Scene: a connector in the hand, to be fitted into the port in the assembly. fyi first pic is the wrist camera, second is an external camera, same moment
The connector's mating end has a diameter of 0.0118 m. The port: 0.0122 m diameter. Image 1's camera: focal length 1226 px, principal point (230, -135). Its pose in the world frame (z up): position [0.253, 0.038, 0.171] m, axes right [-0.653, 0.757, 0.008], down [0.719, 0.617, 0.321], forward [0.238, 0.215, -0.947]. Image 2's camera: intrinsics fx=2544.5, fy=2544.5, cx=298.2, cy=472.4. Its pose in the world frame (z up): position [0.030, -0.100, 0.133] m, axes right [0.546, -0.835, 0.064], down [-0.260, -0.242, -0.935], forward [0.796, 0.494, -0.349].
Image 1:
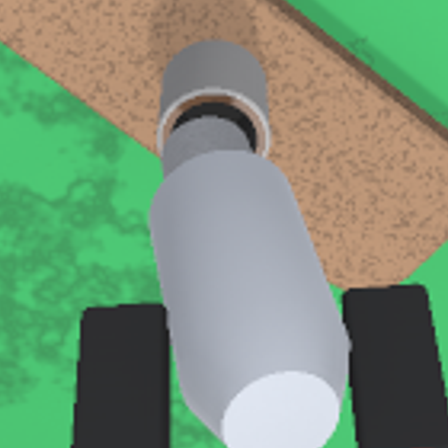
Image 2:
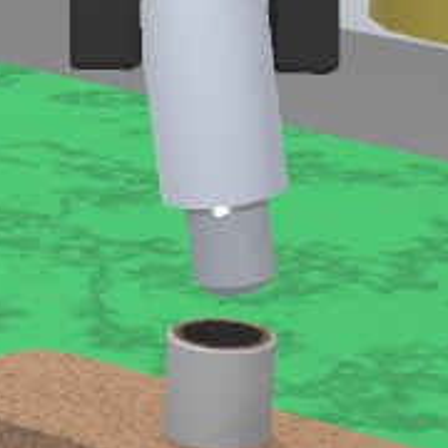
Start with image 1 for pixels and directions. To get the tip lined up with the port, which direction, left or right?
right

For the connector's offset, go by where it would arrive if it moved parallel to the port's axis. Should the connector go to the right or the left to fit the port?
It should go to the right.

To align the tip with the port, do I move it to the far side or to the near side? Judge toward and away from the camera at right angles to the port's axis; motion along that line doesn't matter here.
far side

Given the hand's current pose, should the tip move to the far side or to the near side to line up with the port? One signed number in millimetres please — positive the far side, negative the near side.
3.7

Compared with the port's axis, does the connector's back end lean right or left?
right
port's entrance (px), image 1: (213, 140)
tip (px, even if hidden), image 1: (203, 148)
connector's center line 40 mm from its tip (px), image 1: (266, 367)
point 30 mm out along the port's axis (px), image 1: (212, 278)
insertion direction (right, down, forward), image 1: [-0.01, -0.32, 0.95]
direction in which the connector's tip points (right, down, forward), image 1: [-0.18, -0.34, 0.92]
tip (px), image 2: (236, 287)
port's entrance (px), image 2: (222, 334)
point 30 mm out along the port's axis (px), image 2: (233, 130)
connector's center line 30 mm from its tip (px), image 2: (210, 79)
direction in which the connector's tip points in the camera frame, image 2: [0.11, 0.93, 0.34]
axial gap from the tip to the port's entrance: 8.2 mm
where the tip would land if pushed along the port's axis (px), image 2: (233, 342)
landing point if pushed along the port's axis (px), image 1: (204, 116)

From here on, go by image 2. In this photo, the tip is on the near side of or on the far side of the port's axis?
near side
